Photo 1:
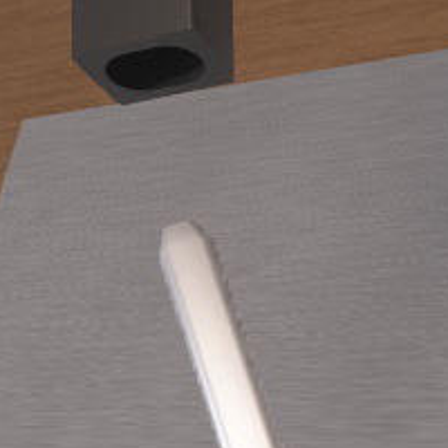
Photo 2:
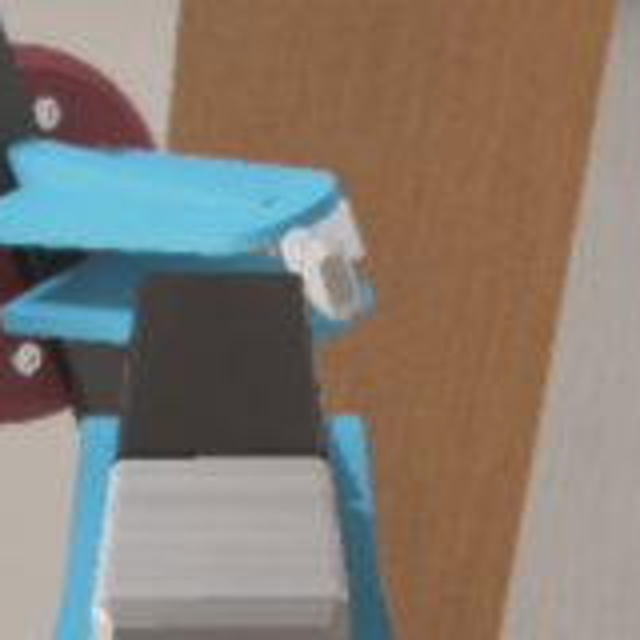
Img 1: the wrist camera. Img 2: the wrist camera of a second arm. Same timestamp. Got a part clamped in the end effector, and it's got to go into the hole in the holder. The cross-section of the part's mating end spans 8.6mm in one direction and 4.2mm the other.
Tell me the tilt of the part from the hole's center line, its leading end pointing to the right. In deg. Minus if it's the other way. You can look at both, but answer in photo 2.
2

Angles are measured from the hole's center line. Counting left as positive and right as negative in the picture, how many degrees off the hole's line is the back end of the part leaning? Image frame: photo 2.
2°

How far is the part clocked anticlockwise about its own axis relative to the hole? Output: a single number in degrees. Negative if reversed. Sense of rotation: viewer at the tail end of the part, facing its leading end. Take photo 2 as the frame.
-18

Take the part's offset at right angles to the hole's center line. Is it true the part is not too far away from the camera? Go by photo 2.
Yes

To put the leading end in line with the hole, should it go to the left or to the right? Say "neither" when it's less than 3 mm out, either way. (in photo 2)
left

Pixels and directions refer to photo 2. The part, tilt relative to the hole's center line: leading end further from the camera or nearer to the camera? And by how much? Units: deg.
17° nearer

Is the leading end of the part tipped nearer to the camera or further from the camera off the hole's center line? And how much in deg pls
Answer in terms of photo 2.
17° nearer
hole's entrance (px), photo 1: (155, 69)
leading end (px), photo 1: (179, 227)
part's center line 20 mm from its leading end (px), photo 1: (218, 346)
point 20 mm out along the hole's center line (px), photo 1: (156, 202)
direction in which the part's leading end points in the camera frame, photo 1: [-0.32, -0.91, 0.28]
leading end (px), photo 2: (336, 280)
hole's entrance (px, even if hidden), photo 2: (221, 374)
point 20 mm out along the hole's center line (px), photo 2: (220, 295)
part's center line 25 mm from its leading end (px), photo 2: (320, 270)
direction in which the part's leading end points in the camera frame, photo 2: [0.04, -0.02, -1.00]
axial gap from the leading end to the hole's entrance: 19.1 mm
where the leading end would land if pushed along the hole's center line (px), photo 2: (350, 354)
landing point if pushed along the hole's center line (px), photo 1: (177, 109)

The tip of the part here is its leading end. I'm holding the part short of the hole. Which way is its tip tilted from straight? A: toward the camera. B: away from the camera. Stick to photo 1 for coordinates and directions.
B

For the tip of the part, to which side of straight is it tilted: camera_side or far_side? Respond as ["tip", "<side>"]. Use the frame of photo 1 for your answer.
["tip", "far_side"]
